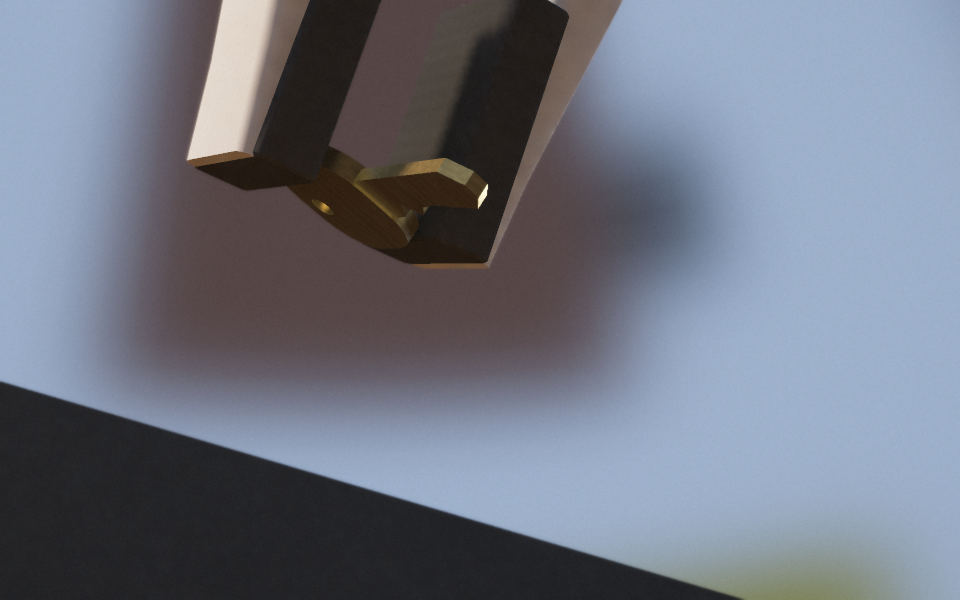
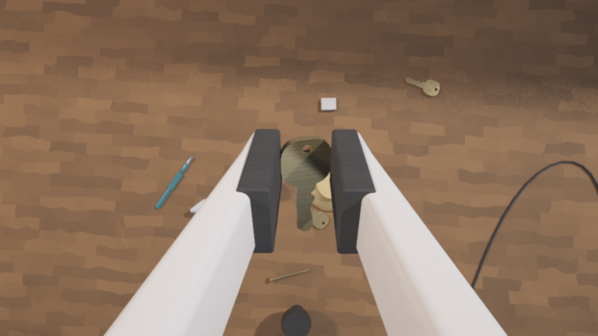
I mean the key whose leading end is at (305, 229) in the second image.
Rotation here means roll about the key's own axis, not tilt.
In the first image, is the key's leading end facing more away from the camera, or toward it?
Toward

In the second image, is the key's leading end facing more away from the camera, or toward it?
Away

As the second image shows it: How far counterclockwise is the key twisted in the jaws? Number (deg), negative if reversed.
15

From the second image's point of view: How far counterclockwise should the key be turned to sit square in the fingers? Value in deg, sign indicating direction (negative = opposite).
-15
